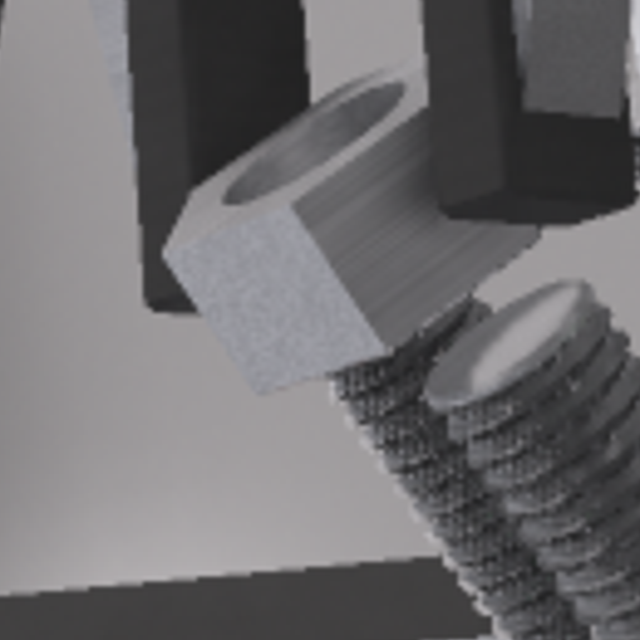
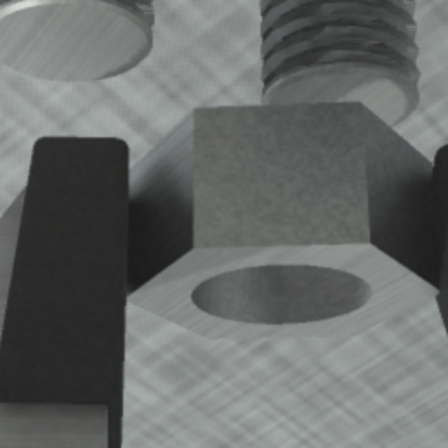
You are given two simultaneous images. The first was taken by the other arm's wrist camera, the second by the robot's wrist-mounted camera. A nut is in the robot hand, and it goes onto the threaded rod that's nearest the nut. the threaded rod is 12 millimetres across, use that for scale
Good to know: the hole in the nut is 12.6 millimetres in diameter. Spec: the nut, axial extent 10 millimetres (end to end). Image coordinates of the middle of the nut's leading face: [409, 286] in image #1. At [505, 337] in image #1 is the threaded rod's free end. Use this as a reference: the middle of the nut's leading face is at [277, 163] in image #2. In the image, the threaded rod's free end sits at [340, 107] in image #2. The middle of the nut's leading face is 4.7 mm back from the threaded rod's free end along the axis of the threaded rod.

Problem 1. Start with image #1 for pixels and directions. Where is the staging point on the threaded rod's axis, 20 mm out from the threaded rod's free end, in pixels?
[310, 55]

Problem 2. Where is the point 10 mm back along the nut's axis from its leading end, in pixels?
[316, 145]

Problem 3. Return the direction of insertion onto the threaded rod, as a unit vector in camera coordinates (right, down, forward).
[0.55, 0.81, 0.19]

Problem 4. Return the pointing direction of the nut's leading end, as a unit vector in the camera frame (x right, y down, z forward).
[0.53, 0.83, 0.18]

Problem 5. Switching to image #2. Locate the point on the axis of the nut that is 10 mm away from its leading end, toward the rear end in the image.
[281, 293]

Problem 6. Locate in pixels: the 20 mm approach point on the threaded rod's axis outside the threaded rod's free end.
[351, 369]

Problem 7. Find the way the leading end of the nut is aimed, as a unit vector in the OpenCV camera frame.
[0.01, -0.94, 0.35]

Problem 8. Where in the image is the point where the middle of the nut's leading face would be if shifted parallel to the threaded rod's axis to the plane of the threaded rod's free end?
[275, 105]

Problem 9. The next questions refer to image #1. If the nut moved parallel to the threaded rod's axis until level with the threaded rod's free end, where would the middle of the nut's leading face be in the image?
[453, 349]

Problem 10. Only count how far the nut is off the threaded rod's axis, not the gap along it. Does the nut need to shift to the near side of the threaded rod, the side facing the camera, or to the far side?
near

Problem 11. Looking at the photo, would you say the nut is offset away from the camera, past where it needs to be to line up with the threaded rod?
Yes

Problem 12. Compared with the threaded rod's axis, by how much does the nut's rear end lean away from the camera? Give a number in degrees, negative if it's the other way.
+1

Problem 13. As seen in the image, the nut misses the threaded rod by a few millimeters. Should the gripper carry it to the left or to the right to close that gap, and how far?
To the right, 2.9 mm

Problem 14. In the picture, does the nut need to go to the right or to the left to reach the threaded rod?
It needs to go to the right.

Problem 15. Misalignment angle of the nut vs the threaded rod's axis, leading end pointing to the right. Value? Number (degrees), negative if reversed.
-1

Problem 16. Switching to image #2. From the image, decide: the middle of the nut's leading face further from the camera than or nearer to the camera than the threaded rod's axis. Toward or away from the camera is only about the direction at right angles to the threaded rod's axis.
nearer
